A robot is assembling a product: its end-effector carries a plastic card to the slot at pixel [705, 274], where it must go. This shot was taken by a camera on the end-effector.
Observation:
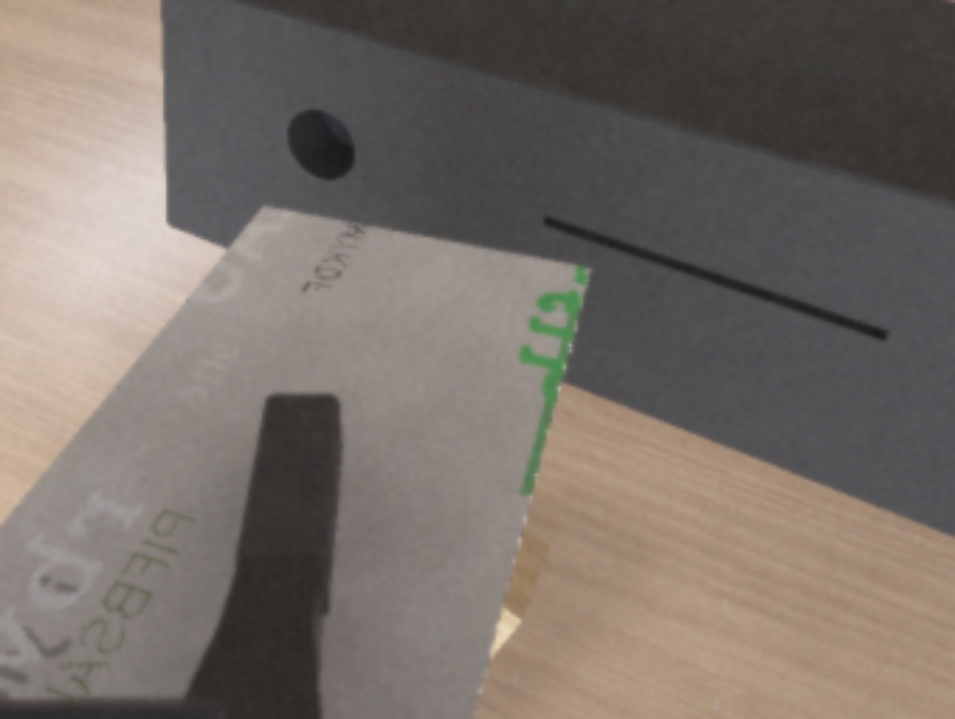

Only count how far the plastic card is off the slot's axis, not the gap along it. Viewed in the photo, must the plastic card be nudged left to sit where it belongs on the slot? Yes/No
No
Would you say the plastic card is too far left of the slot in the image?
Yes
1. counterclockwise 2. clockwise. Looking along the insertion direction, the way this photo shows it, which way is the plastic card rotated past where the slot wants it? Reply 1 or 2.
1
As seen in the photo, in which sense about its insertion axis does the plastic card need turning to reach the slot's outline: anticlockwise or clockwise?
clockwise
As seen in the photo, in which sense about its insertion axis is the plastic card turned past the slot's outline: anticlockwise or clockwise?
anticlockwise
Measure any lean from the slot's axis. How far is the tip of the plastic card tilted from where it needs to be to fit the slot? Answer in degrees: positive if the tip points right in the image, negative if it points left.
-7°
